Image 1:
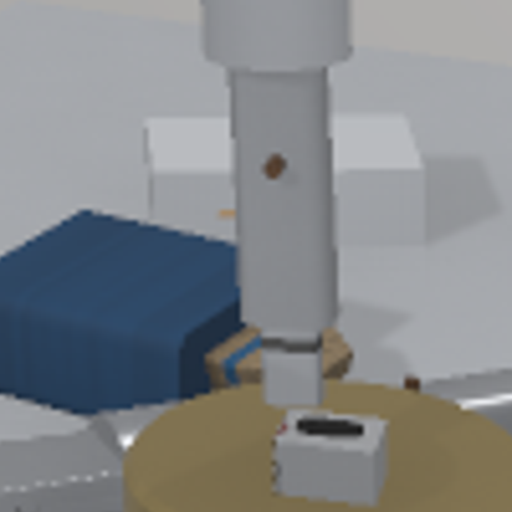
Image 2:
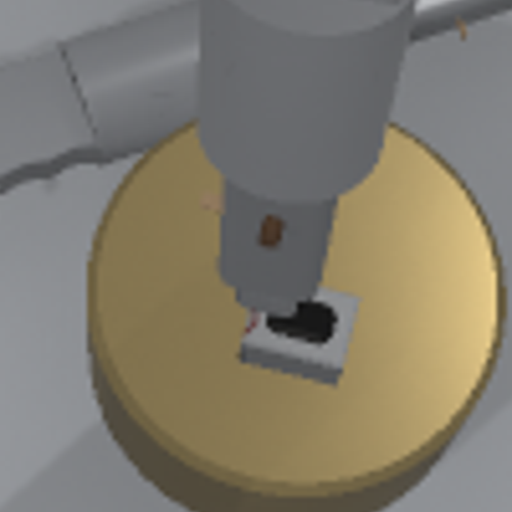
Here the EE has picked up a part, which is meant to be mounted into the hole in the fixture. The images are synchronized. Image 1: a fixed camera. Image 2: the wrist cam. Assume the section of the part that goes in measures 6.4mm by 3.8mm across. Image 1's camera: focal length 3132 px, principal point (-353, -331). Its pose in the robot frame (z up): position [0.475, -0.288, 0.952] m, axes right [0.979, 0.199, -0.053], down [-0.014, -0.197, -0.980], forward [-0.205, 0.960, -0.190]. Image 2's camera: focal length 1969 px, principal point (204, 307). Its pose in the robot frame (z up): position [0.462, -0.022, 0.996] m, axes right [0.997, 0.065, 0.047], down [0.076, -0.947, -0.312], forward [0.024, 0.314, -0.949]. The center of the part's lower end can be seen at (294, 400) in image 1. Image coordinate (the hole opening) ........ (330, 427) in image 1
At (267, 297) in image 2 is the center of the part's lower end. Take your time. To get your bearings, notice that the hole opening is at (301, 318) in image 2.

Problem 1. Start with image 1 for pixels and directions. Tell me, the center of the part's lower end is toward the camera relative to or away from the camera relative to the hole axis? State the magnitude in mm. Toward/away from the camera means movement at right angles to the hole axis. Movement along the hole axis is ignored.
Away, 1 mm
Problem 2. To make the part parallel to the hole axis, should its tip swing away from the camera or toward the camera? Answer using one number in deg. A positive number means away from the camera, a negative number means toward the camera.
2
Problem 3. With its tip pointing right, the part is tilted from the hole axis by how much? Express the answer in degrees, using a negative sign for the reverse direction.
2
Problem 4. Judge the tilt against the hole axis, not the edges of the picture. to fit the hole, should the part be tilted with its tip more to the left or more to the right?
left
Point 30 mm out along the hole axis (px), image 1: (326, 170)
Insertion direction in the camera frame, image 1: [0.05, 0.98, 0.19]
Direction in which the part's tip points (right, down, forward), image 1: [0.08, 0.99, 0.14]
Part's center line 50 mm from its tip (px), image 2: (297, 74)
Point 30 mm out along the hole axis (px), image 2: (332, 217)
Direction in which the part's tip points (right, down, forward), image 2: [-0.02, 0.35, 0.94]
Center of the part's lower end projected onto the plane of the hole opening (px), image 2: (265, 304)
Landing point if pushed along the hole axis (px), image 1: (294, 421)
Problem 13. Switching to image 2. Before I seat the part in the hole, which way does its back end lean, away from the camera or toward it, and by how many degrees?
Away from the camera, by 2 degrees.
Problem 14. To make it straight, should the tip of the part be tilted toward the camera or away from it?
The tip should be tilted 2° away from the camera.
